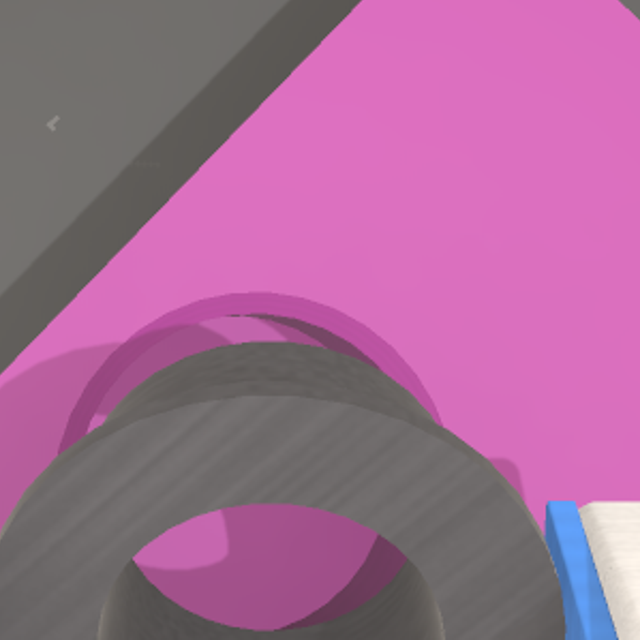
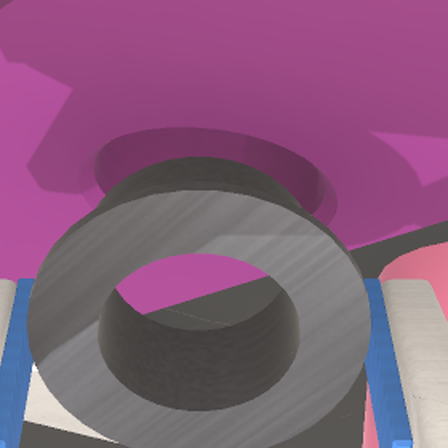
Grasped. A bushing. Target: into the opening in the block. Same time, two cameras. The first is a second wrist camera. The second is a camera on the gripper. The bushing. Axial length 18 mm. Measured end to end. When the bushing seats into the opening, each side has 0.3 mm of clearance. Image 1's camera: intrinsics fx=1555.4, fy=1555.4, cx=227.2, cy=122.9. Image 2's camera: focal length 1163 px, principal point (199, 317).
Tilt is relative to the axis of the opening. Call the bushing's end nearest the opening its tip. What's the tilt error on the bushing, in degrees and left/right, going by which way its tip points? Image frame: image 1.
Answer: 5° right
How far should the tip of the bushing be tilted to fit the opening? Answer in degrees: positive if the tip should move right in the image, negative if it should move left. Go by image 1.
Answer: -5°
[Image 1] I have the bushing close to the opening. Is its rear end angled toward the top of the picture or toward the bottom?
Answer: Bottom
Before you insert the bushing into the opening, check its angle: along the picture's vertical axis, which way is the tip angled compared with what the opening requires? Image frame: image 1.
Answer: Up
